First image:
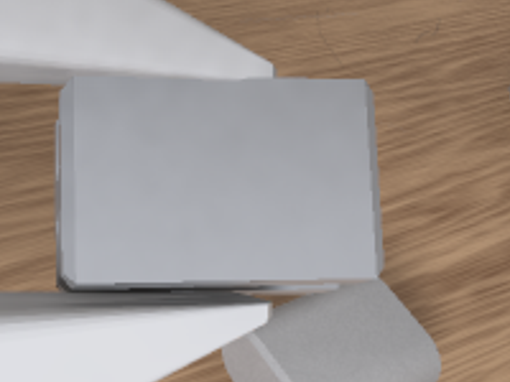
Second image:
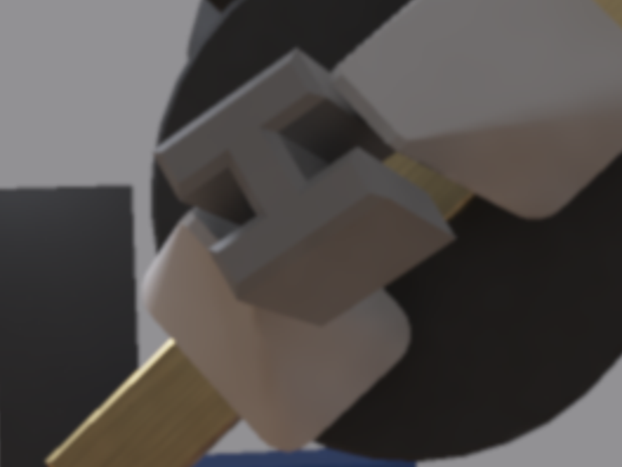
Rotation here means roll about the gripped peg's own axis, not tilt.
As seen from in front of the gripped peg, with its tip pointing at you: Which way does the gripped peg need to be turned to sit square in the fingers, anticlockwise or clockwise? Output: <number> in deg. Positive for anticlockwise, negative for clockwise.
10
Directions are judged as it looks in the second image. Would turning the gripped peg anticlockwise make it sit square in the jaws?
Yes
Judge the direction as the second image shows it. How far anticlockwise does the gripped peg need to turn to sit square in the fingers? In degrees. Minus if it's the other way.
10
